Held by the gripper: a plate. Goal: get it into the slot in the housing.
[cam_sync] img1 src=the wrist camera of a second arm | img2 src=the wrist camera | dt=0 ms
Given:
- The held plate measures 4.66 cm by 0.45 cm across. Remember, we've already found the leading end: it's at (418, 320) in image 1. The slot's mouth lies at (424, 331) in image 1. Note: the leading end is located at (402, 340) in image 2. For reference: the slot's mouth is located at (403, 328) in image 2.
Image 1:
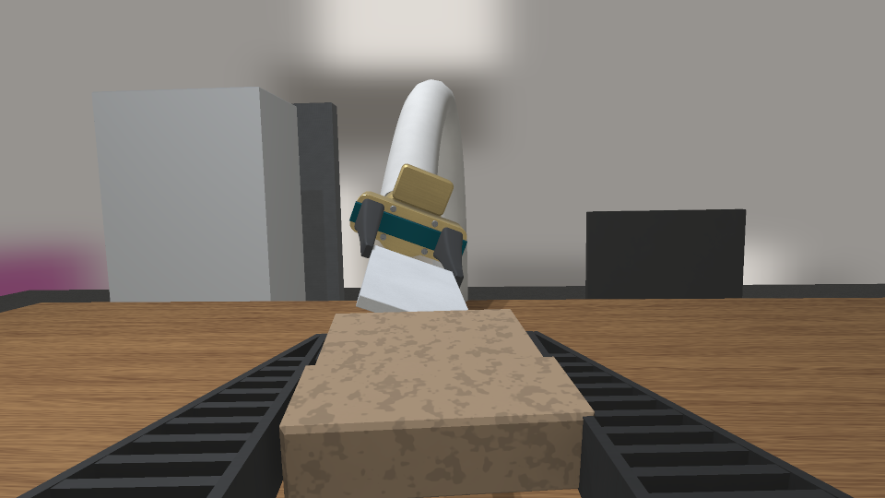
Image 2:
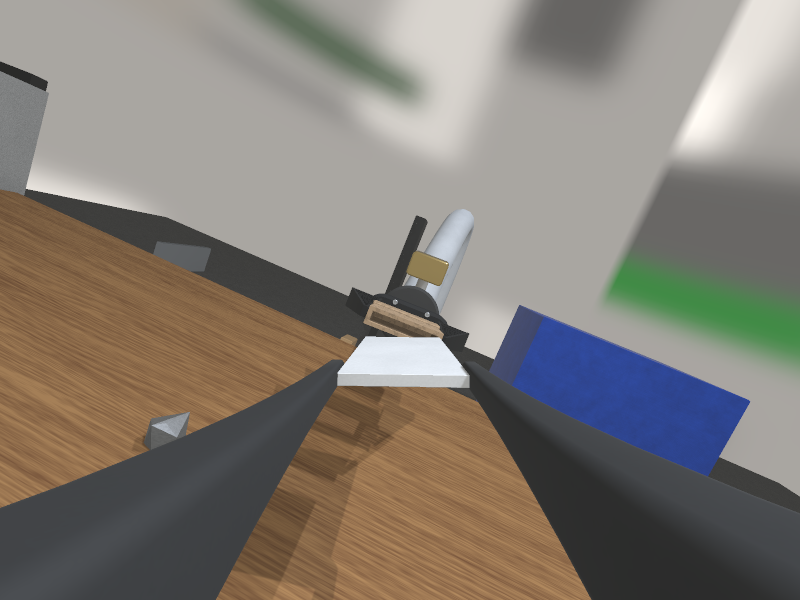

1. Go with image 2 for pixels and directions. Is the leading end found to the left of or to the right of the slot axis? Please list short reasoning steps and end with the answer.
Leading end at (402, 340), slot at (403, 328)
Gap along the axis ≈ 23.5 mm
Pushed straight in, it lands at (402, 335)
Its miss has a component of 1.1 px left
Scale that way ≈ 1.43 px/mm
Offset = 1.1 / 1.43 = 0.8 mm
Final answer: Left
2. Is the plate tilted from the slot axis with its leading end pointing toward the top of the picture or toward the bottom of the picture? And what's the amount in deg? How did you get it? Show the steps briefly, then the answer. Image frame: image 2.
Leading end at (402, 340)
50 mm back along its center line: (402, 355)
If it were straight, that would be at (402, 355)
The difference has a component of 0.1 px toward the bottom of the picture
At about 2.05 px/mm, that's 0.1 / 2.05 = 0.0 mm
Its tail end leans asin(0.0 / 50) = 0° that way
Final answer: 0°
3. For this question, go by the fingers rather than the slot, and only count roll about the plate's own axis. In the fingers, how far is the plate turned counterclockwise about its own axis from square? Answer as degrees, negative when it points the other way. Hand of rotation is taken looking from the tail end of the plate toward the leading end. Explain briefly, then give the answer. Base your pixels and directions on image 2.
Across its leading end, its midline runs from (365, 340) to (439, 341)
Square in the fingers, that would run from (365, 340) to (439, 341)
So it's rolled about 0°
Final answer: 0
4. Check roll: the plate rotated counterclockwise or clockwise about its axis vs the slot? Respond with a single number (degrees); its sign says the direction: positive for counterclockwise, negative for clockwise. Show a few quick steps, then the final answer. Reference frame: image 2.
Across its leading end, its midline runs from (365, 340) to (439, 341)
Matched to the slot, that would run from (368, 327) to (436, 354)
So it's rolled about 21° counterclockwise
Final answer: 21
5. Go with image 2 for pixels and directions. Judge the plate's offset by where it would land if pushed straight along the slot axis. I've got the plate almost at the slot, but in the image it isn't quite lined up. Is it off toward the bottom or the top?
bottom
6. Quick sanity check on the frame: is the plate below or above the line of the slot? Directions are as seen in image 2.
Below
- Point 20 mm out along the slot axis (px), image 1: (421, 310)
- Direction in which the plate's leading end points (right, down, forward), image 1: [0.08, 0.20, -0.98]
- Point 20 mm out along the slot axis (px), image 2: (403, 332)
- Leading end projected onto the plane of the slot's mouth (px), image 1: (420, 345)
